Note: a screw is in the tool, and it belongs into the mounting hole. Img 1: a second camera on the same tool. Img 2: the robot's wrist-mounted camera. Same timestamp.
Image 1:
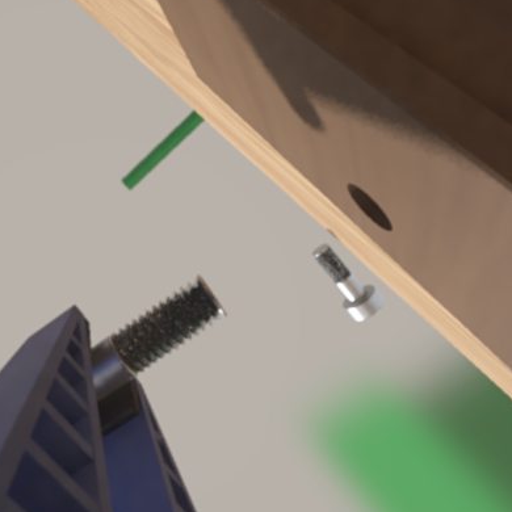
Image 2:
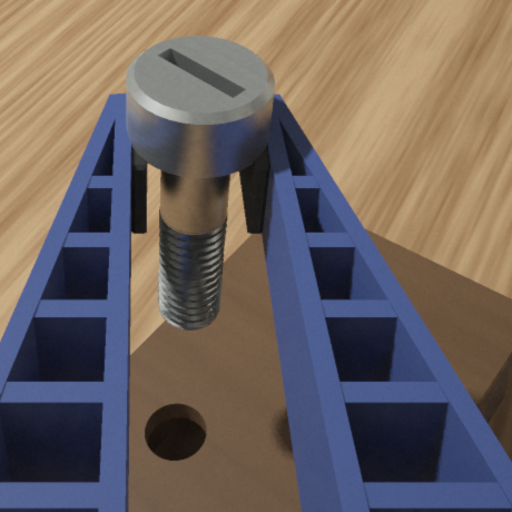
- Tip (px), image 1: [213, 294]
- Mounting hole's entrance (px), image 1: [369, 207]
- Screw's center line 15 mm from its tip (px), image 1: [148, 338]
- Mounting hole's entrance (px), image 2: [175, 431]
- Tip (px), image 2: [188, 306]
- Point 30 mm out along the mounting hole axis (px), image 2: [157, 322]
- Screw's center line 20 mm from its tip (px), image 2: [193, 215]
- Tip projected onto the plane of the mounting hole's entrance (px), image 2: [203, 415]
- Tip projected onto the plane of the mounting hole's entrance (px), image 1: [346, 183]
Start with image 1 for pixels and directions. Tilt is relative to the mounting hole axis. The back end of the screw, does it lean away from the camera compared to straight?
No
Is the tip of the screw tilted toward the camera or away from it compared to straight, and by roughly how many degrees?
Away from the camera, 3°
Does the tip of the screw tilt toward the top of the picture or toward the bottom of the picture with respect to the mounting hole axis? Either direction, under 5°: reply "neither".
Down
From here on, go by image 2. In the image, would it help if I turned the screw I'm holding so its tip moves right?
Yes
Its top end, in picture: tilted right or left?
right
